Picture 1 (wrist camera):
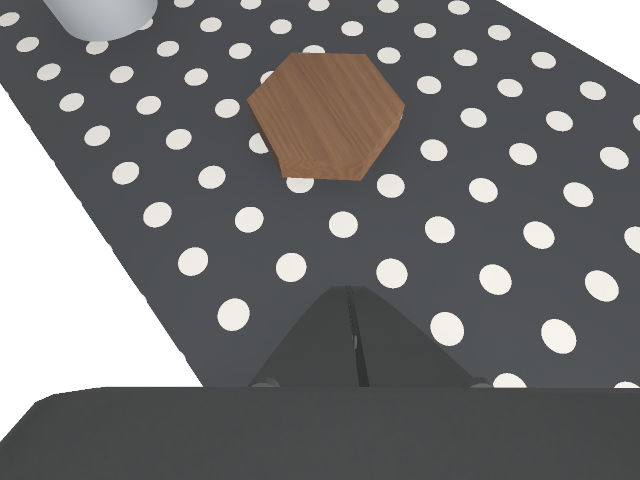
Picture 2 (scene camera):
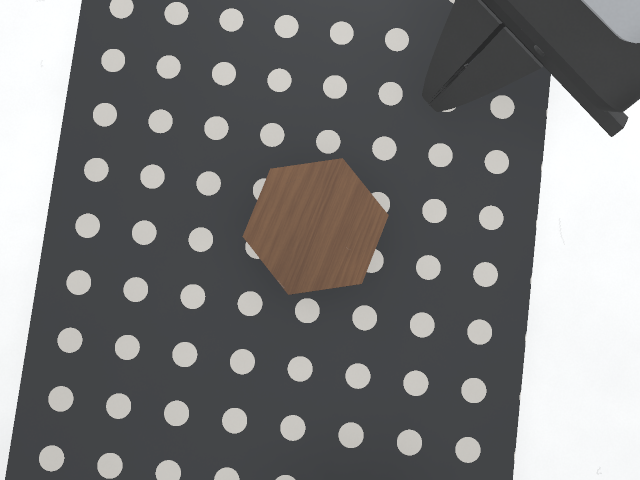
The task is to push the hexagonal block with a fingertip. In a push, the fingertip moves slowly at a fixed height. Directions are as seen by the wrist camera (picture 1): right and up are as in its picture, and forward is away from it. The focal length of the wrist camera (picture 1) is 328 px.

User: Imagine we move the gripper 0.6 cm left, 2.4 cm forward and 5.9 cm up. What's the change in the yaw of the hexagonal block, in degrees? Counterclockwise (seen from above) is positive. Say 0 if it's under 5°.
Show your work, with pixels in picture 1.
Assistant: The push goes from [347, 291] to [328, 132].
In picture 1, it goes mostly up.
The center of mass is at [325, 114].
The push's line passes through the center of mass.
Pushing up, through the center of mass, slides it with almost no turn.
Answer: 0
